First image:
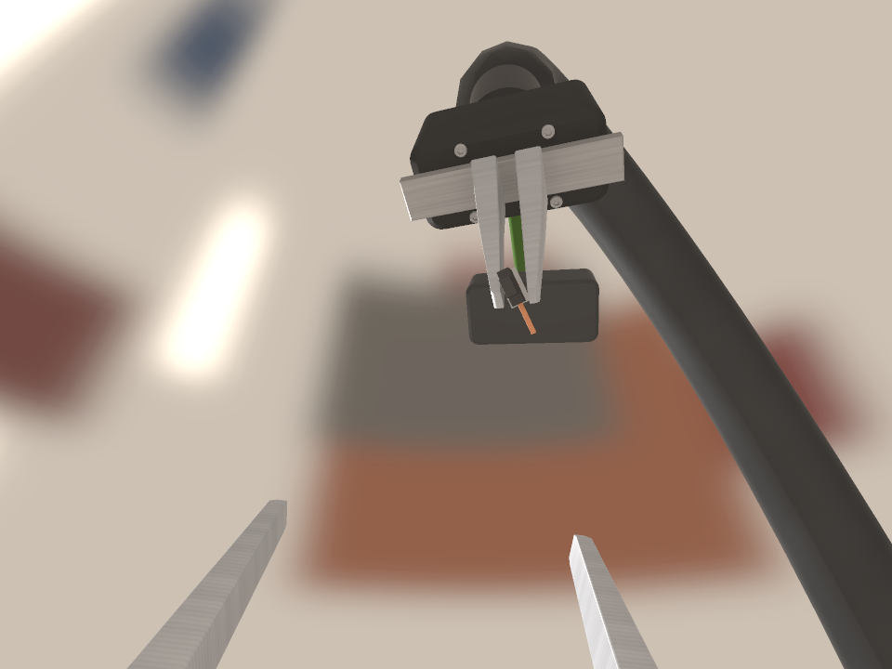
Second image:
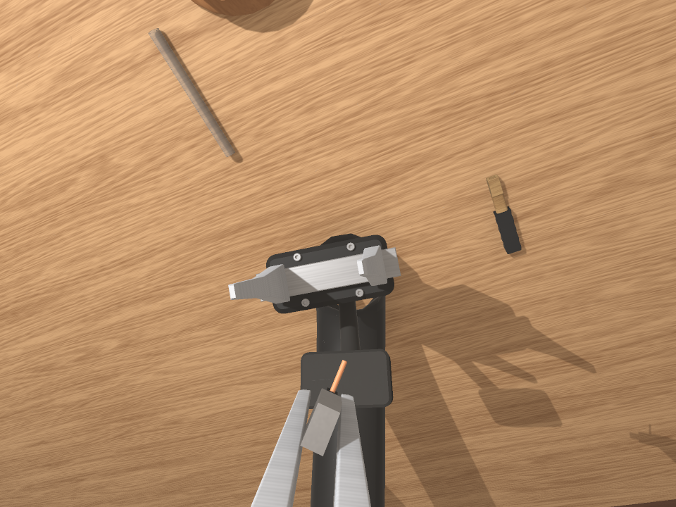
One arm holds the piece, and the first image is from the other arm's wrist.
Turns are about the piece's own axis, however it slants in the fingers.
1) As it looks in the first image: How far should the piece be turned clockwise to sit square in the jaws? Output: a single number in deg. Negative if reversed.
17
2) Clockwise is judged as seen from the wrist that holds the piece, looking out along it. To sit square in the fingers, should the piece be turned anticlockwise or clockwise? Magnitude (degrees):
anticlockwise, 17°
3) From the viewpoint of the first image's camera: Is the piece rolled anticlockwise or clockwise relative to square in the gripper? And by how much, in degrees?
anticlockwise, 17°
